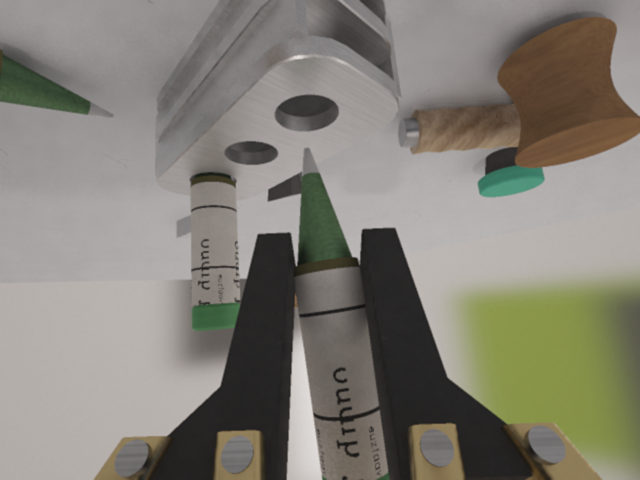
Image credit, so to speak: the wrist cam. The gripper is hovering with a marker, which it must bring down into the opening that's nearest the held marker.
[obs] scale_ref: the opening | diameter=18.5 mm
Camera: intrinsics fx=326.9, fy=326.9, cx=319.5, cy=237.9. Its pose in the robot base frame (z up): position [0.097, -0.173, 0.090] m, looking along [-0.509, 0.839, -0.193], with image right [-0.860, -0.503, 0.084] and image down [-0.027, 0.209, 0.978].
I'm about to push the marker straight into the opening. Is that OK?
No. Swing the marker's back end 4° left, pivoting on its leading end. Move the marker 0.9 mm right and 2.3 mm to the near side. Then guide it straight in.
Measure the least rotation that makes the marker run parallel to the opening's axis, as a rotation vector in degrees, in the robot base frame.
[-2, 4, 0]
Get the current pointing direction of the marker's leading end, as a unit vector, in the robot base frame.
[0.06, 0.03, -1.00]
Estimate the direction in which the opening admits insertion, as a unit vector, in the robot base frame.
[0.00, 0.00, -1.00]
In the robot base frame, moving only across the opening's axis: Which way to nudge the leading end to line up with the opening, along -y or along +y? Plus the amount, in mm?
-y, 2.4 mm
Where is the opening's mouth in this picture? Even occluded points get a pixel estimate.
[307, 114]
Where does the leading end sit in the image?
[306, 148]
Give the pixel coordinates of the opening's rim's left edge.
[274, 117]
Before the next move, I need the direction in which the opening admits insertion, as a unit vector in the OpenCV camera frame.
[-0.08, -0.98, 0.19]
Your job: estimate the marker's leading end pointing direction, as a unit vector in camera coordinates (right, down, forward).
[-0.15, -0.97, 0.19]
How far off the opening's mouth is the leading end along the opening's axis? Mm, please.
9.3 mm
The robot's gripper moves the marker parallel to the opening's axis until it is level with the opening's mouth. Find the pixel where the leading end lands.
[304, 119]
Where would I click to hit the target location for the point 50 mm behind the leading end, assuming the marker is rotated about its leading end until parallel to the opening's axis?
[321, 329]
